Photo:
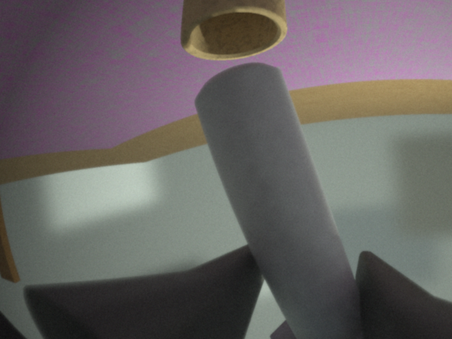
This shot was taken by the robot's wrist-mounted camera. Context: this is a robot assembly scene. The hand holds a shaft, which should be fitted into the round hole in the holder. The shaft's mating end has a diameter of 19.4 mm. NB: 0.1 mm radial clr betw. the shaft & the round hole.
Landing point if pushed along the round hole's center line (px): [233, 38]
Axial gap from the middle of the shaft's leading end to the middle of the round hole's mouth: 10.9 mm
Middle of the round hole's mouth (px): [233, 38]
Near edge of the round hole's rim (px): [233, 14]
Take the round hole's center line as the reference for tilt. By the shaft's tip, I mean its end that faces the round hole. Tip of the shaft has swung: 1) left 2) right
1
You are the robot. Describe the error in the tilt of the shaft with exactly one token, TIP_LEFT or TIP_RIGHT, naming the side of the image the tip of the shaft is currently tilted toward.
TIP_LEFT
